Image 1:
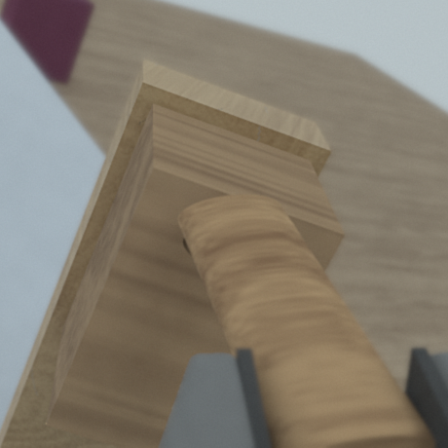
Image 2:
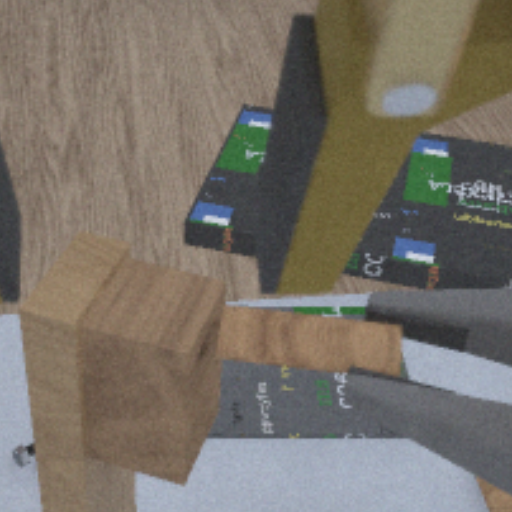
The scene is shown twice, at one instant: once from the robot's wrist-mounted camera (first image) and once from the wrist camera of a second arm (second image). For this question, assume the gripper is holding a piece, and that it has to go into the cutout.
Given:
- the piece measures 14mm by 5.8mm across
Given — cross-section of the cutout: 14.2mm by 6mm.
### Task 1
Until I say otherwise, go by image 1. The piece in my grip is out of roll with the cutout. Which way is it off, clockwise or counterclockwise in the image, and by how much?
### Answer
Counterclockwise, by 22°.
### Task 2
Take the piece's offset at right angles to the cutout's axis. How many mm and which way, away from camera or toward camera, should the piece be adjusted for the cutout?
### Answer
8.3 mm away from the camera.
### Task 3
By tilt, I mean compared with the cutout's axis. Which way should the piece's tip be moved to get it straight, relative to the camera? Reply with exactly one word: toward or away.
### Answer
away
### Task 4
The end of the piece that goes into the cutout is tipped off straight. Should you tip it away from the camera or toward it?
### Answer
away
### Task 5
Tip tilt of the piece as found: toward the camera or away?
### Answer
As found, the tip is tilted 6° toward the camera.
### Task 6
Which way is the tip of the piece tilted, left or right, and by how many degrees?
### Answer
Left, 9 degrees
